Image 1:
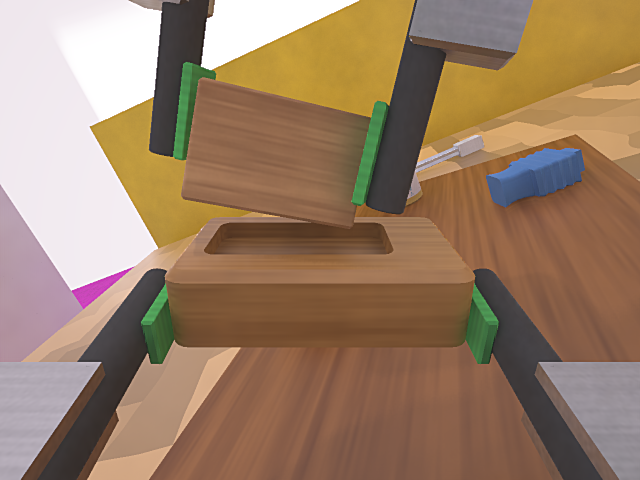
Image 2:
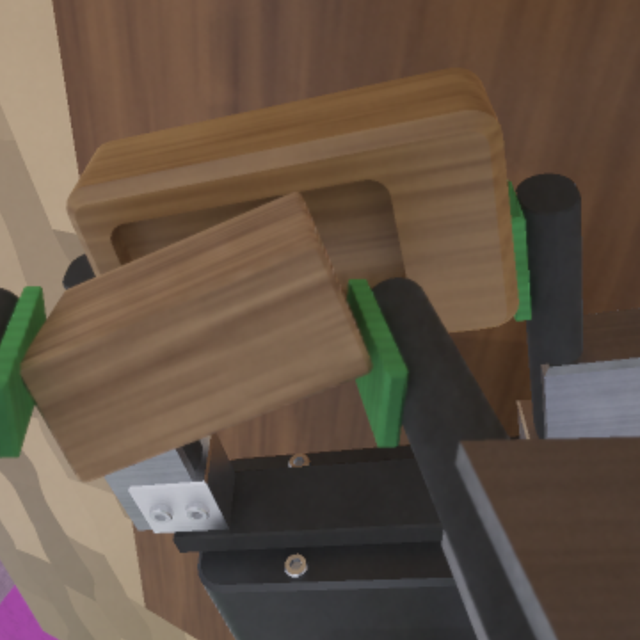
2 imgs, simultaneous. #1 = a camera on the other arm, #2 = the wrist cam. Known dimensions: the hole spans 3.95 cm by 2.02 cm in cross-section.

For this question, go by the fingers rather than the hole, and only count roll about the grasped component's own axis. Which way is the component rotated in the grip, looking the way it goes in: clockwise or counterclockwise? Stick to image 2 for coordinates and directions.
counterclockwise

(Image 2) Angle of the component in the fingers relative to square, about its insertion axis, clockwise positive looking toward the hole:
-24°

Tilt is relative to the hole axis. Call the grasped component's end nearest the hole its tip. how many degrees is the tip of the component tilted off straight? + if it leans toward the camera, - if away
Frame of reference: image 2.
-18°

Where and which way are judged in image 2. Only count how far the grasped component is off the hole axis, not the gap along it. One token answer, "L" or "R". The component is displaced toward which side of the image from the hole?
L

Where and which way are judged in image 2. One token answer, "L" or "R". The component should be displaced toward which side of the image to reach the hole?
R

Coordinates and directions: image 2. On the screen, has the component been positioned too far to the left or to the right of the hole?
It has been positioned too far to the left.

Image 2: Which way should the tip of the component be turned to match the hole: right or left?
Right

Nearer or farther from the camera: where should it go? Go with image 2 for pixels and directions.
nearer

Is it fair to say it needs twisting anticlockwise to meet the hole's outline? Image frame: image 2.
No
